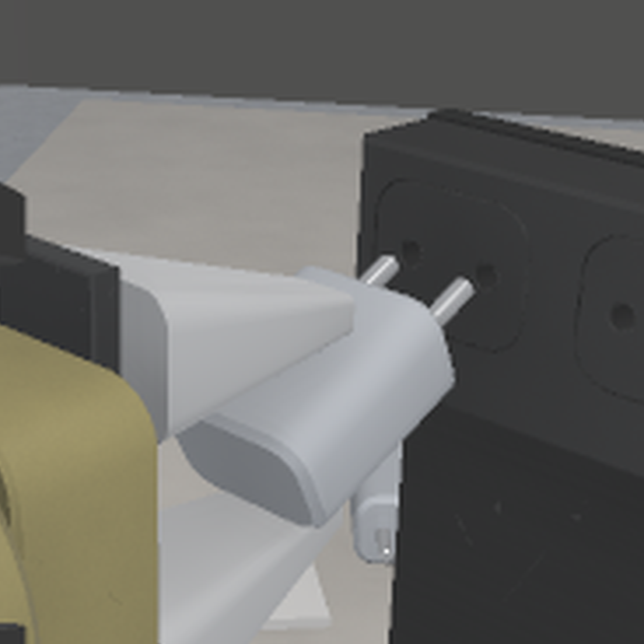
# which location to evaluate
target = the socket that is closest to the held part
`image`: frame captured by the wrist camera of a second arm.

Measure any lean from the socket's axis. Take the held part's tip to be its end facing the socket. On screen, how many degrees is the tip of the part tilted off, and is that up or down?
22°, up
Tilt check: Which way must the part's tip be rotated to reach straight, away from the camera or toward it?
The tip must be rotated 14° away from the camera.
